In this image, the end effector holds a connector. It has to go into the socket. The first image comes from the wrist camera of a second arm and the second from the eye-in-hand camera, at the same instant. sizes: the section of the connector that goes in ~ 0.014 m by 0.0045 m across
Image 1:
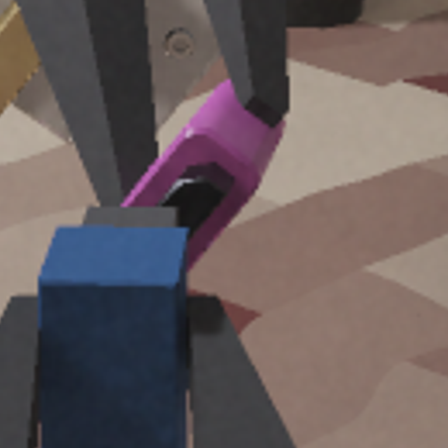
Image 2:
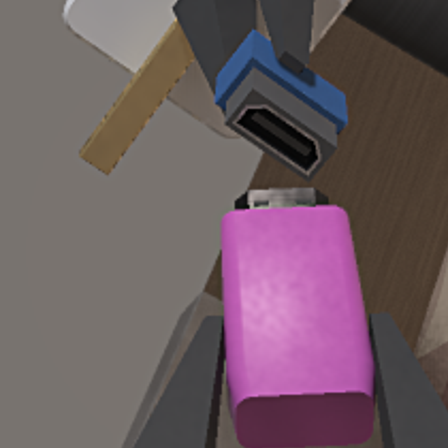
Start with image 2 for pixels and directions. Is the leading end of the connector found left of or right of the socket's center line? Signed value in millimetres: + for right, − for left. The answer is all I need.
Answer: 0.0
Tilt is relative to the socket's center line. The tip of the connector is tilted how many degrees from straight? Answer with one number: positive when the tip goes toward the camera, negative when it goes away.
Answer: +6°
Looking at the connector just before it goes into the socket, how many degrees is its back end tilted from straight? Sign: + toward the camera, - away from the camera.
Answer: -6°
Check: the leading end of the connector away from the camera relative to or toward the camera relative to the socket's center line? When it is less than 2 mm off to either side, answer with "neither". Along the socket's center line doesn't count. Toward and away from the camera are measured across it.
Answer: neither
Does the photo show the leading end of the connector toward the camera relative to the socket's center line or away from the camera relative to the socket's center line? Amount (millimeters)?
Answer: away, 1.5 mm
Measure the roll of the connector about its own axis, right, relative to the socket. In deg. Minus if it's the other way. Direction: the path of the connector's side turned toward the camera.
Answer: -38
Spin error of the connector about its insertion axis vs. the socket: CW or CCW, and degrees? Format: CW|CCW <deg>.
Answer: CCW 38
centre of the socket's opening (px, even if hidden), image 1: x=132, y=300
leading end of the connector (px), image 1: x=163, y=234
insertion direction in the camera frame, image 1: [-0.11, 0.28, -0.95]
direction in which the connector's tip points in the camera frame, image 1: [-0.16, 0.17, -0.97]
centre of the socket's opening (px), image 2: x=281, y=136
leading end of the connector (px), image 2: x=281, y=200
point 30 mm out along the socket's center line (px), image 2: x=281, y=216
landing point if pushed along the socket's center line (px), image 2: x=281, y=145
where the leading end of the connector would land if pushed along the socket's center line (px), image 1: x=147, y=311
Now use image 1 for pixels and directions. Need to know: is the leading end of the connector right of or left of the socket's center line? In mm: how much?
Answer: right, 1.4 mm
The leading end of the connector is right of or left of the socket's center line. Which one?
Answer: right
